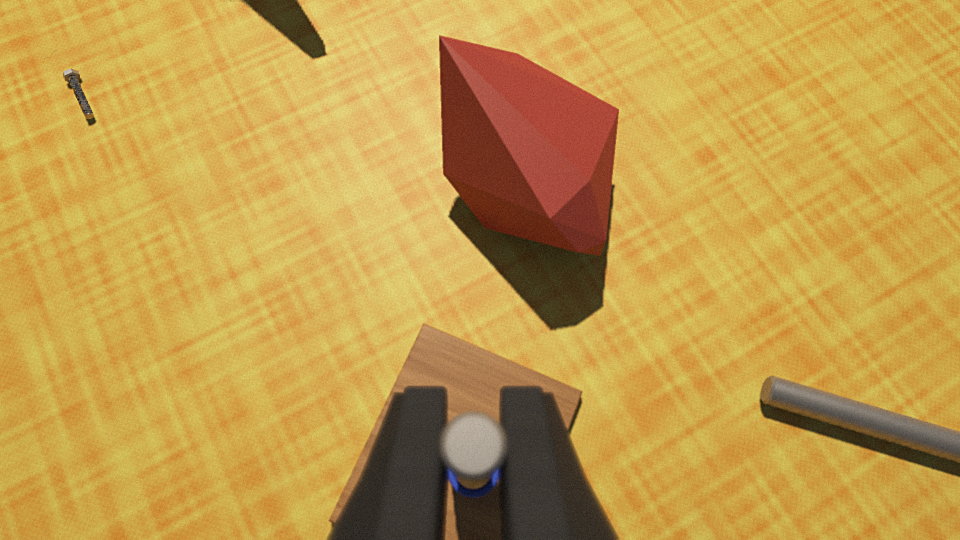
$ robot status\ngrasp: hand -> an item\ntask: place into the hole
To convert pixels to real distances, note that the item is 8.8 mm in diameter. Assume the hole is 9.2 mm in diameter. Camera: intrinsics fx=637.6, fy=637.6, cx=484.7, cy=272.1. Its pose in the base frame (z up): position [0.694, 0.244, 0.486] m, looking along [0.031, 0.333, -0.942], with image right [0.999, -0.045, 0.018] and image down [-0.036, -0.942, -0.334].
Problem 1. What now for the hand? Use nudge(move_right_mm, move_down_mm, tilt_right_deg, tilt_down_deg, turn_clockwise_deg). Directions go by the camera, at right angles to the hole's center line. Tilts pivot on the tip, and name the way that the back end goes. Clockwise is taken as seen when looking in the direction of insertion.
nudge(0.1, -0.1, 0, 0, 0)
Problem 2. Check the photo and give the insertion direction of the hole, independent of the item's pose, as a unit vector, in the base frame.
[0.00, 0.00, -1.00]
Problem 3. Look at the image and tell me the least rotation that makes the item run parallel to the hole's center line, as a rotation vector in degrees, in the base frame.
[0, 0, 0]
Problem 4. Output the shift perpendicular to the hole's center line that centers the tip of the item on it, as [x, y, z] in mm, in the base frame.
[0.1, 0.0, 0.0]
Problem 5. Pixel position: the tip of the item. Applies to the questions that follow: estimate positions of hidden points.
(473, 470)
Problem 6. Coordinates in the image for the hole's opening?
(473, 470)
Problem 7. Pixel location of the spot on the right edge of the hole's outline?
(491, 470)
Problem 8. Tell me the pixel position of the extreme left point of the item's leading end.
(458, 470)
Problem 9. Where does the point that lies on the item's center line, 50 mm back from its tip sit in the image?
(473, 458)
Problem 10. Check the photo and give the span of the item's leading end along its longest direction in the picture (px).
31 px
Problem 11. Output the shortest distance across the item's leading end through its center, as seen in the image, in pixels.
29 px
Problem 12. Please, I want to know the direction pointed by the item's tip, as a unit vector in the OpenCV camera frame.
[-0.02, 0.33, 0.94]
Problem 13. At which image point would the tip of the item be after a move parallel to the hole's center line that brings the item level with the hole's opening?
(473, 470)
